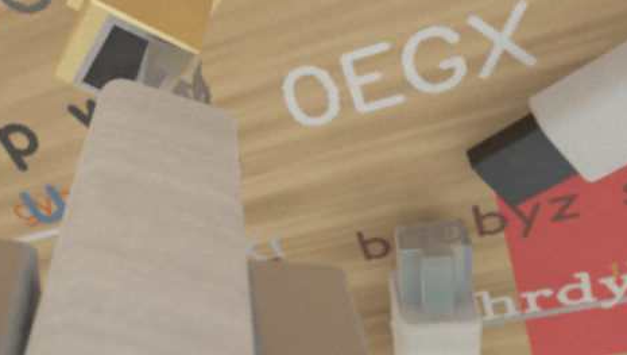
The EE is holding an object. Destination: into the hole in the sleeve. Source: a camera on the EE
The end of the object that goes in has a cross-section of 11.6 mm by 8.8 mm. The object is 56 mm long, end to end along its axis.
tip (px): (161, 86)
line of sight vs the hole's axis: 46 deg
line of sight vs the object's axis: 26 deg
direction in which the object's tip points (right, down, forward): [0.06, -0.50, 0.86]
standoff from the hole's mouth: 2.5 mm
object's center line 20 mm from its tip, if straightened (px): (124, 215)
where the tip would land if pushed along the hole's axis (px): (165, 72)
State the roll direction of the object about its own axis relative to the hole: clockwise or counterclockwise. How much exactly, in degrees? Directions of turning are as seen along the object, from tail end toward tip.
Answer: 9 deg counterclockwise
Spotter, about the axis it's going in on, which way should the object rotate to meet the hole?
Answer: Clockwise
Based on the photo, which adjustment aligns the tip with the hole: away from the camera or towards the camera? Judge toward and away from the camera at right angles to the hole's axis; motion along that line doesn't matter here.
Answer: away
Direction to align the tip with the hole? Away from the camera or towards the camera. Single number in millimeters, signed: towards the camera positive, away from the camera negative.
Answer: -1.3
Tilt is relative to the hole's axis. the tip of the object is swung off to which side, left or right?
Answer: left
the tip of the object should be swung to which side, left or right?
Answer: right
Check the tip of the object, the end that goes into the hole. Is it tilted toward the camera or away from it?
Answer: Away from it
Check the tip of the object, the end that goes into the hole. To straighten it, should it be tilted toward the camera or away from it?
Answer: Toward the camera
